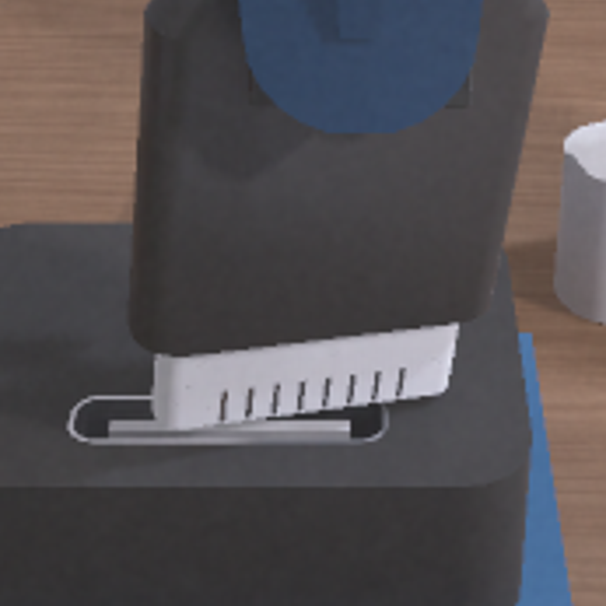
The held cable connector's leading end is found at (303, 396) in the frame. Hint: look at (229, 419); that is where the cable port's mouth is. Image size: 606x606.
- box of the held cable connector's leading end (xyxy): [152, 364, 445, 430]
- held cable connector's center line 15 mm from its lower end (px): (320, 261)
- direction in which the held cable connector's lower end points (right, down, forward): [-0.12, 0.86, 0.50]
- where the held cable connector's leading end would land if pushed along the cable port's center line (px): (303, 418)
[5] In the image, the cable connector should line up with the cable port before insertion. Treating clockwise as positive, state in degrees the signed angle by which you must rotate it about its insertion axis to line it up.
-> +19°
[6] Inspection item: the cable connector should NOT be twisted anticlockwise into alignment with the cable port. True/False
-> True
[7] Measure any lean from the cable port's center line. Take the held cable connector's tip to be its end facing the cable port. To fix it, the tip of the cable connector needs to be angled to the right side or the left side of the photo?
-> It needs to be angled to the right side.
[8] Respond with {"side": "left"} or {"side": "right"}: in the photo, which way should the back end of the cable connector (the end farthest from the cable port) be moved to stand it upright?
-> {"side": "left"}
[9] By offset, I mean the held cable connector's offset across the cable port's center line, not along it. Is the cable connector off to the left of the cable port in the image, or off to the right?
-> It's off to the right.
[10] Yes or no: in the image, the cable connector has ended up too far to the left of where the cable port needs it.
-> No
